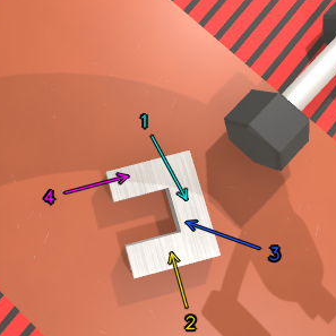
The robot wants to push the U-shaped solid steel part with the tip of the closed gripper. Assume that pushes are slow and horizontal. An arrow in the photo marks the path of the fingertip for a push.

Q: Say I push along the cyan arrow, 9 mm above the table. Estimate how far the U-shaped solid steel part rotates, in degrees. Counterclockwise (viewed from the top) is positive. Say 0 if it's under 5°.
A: -21
